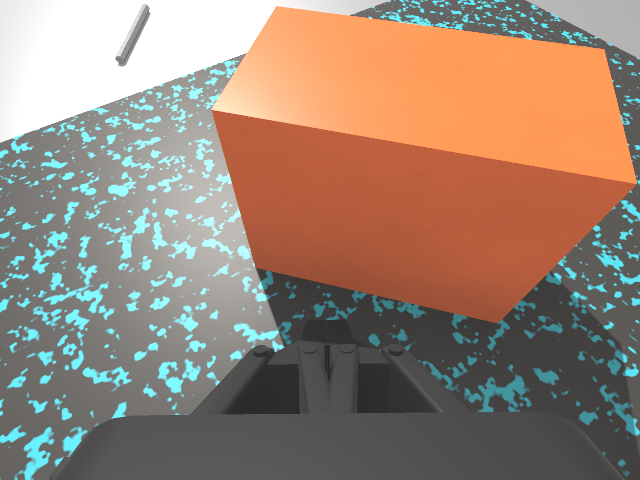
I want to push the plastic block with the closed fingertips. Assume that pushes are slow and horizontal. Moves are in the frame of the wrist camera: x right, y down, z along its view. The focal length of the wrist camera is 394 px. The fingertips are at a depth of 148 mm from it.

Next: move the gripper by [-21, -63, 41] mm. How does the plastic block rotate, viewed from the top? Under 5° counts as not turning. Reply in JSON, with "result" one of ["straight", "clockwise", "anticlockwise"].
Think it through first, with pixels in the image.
The push goes from [326, 343] to [281, 191].
In the image, it goes mostly up.
The center of mass is at [397, 179]. Projected to the push's height, it's at [386, 224].
The push's line passes left of the center of mass.
Pushing up, left of the center of mass, turns it clockwise.
Answer: {"result": "clockwise"}
